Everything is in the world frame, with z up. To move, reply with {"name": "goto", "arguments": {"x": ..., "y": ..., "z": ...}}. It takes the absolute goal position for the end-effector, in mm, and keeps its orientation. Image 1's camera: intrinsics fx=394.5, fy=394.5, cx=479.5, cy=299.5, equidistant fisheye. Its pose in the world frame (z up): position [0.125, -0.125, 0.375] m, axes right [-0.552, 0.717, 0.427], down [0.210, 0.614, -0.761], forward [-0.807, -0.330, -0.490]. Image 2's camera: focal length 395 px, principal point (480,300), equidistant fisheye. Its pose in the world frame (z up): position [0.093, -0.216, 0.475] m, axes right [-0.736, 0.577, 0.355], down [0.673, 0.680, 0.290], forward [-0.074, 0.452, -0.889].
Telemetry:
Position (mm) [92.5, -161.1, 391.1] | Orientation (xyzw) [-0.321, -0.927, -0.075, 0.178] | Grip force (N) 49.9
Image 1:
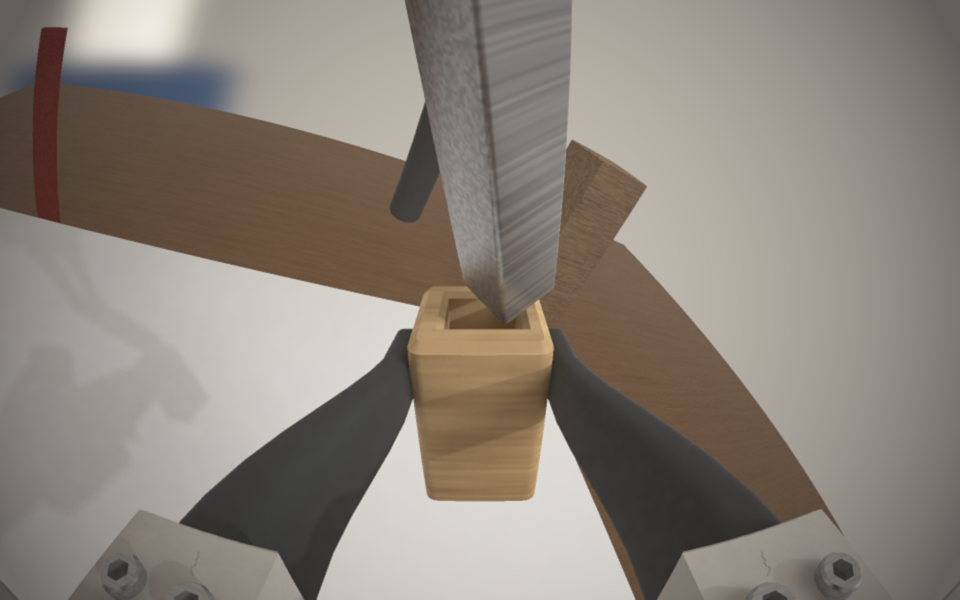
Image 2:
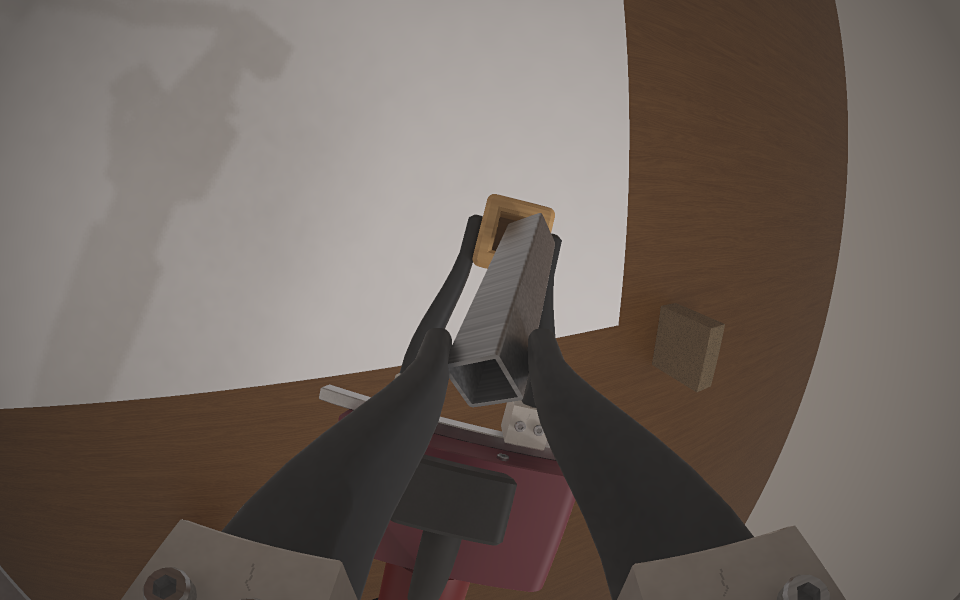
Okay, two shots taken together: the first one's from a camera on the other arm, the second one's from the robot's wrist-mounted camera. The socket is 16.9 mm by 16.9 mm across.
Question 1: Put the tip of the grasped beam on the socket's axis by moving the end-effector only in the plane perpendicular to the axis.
{"name": "goto", "arguments": {"x": 96.6, "y": -164.6, "z": 388.8}}

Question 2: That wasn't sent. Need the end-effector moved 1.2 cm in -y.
{"name": "goto", "arguments": {"x": 92.5, "y": -173.1, "z": 391.1}}
